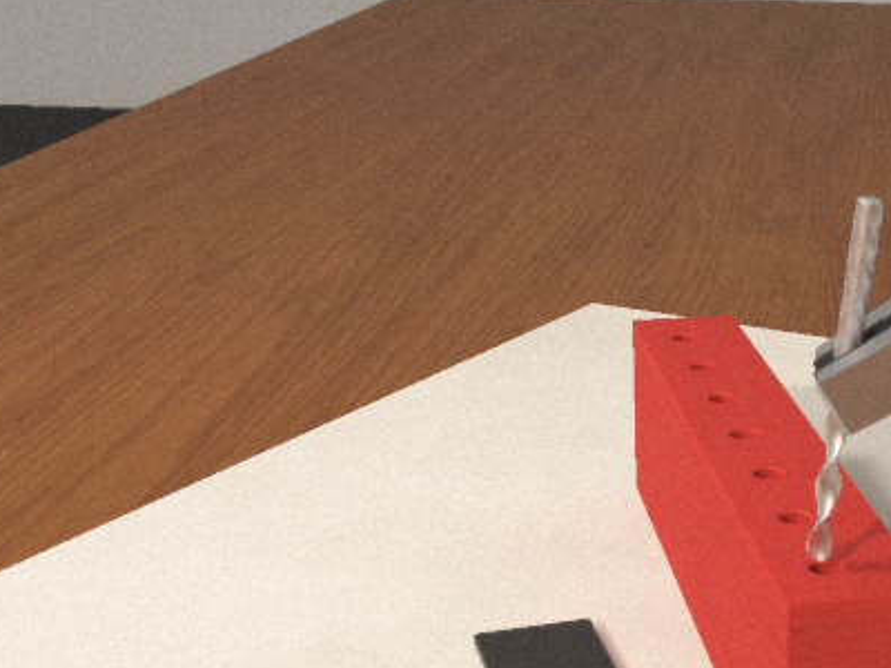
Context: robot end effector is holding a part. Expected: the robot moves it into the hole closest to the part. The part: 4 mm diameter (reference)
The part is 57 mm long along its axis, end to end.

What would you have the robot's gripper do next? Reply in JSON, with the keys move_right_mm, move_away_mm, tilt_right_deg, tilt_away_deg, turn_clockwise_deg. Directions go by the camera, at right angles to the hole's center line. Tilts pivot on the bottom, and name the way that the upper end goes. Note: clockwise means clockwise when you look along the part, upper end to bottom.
{"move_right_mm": 1.5, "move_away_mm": 0.6, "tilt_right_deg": -7, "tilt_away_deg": 0, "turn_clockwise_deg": 0}
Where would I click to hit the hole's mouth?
(826, 567)
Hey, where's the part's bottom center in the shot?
(817, 557)
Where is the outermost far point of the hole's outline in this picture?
(826, 560)
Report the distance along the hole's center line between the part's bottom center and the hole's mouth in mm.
2.0 mm
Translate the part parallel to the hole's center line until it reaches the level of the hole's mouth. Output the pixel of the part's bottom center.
(817, 568)
